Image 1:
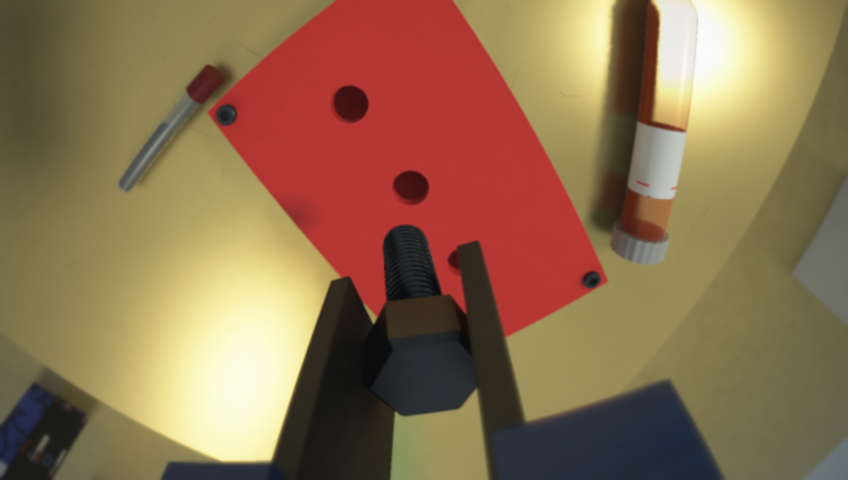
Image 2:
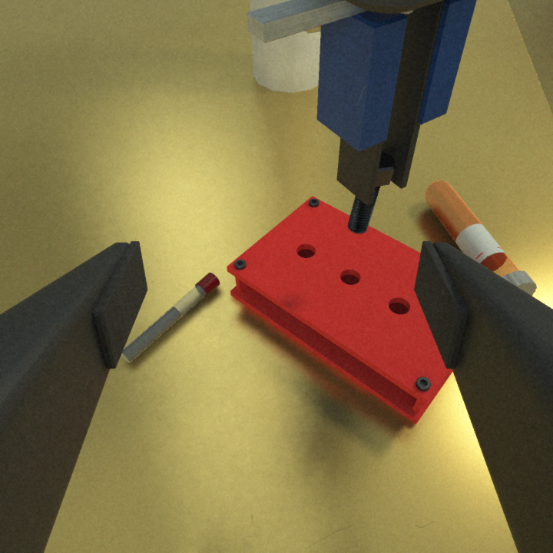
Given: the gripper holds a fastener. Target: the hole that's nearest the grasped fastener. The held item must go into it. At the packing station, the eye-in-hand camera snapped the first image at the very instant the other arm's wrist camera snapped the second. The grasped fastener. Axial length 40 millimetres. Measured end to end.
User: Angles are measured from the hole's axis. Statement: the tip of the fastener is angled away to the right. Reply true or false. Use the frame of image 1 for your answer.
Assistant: false
